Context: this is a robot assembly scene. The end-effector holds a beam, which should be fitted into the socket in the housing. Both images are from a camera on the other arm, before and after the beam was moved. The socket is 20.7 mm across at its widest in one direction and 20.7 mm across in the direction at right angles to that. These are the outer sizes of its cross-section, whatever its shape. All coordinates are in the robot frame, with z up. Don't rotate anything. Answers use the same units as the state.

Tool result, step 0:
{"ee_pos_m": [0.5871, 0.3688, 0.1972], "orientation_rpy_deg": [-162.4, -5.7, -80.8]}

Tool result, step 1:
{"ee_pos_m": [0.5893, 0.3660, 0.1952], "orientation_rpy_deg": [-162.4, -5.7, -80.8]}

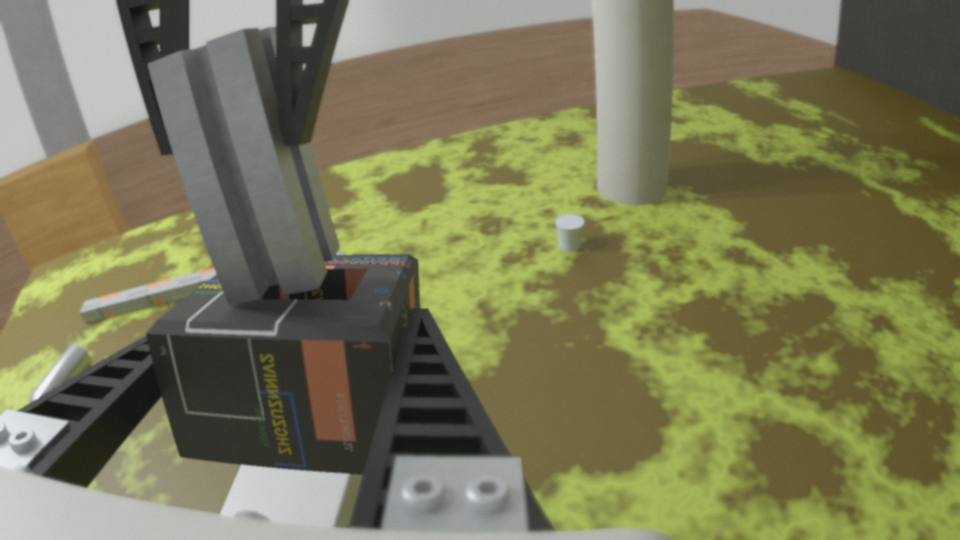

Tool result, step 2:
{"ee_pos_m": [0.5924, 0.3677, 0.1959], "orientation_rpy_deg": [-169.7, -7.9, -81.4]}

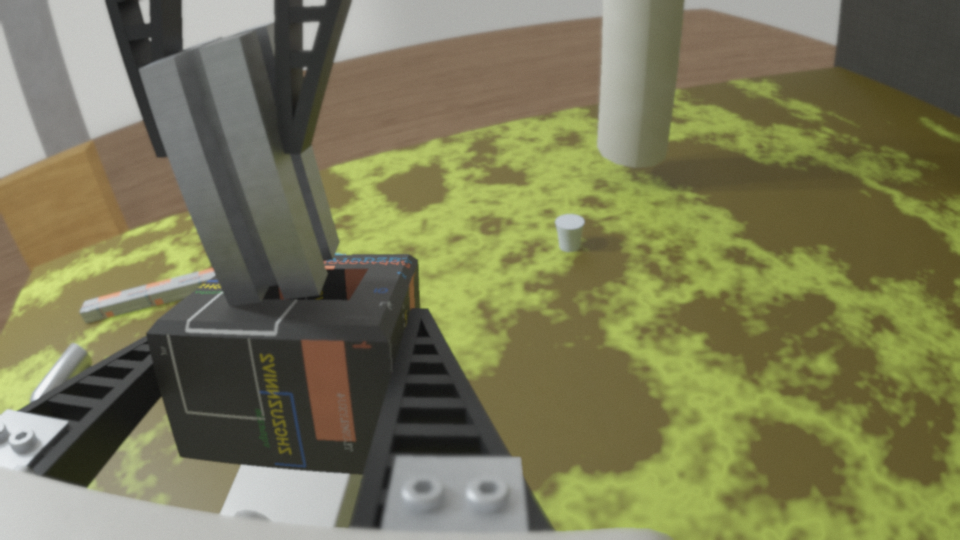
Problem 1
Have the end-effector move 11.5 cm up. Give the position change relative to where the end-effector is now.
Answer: [0.0000, 0.0000, 0.1150]
